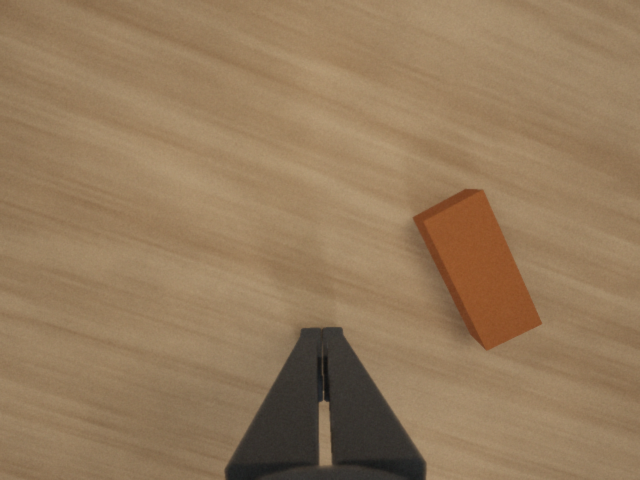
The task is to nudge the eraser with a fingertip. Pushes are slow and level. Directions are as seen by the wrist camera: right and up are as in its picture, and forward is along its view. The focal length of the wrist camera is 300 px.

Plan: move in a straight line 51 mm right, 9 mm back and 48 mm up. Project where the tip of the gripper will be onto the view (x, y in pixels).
(461, 226)

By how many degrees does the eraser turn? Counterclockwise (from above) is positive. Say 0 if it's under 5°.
-40

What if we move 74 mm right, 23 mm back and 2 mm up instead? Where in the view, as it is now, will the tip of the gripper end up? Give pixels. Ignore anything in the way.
(552, 365)

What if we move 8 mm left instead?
(303, 347)
